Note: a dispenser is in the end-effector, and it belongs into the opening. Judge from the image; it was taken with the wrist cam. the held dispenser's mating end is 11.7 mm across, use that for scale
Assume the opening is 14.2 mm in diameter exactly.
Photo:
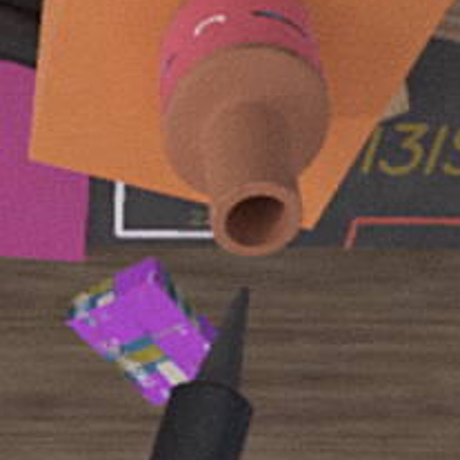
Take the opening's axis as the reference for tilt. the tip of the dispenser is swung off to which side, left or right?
right
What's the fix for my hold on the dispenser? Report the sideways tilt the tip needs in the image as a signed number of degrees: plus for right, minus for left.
-21°
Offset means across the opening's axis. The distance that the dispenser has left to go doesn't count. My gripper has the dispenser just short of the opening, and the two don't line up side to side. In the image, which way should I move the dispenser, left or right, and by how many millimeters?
Right, 4 mm
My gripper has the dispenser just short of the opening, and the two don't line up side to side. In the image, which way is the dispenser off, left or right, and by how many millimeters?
Left, 4 mm
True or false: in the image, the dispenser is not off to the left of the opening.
False
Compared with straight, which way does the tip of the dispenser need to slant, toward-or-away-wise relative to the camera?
Away from the camera
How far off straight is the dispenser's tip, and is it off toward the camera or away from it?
15°, toward the camera
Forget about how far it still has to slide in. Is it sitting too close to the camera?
No
